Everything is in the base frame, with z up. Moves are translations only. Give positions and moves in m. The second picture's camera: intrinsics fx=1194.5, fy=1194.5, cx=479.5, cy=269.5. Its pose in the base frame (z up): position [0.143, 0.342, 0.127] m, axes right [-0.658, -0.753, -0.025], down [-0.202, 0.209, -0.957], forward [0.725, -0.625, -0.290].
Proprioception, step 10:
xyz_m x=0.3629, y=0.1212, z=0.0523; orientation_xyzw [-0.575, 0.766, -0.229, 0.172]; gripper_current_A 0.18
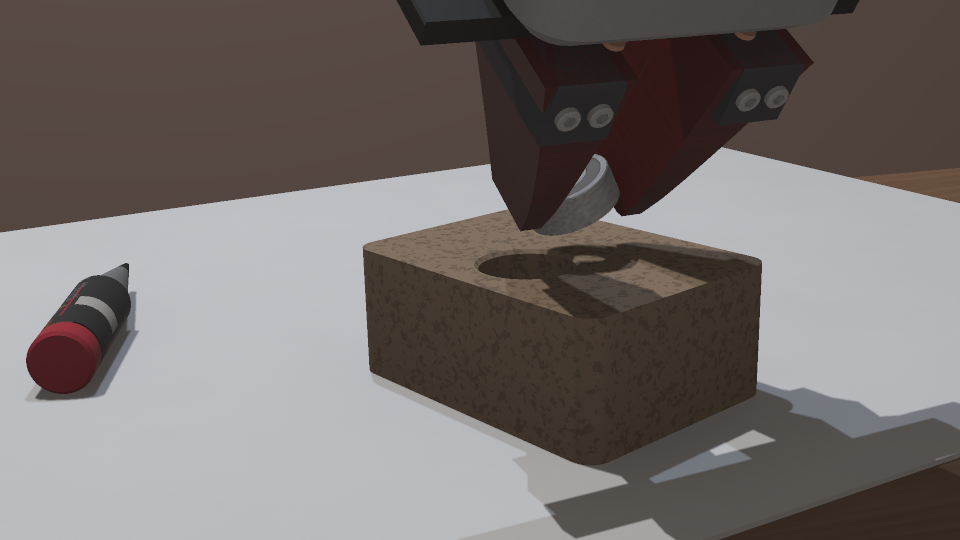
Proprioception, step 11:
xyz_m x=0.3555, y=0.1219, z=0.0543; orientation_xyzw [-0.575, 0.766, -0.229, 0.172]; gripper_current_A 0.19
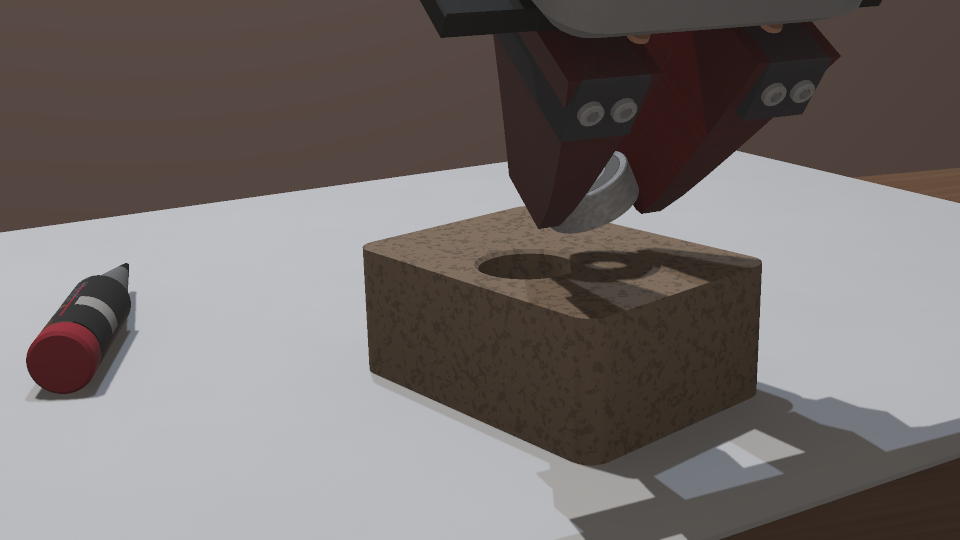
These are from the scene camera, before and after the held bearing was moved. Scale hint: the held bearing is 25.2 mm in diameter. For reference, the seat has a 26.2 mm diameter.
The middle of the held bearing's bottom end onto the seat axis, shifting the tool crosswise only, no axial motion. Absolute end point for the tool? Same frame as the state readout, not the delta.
x=0.3660, y=0.1360, z=0.0543
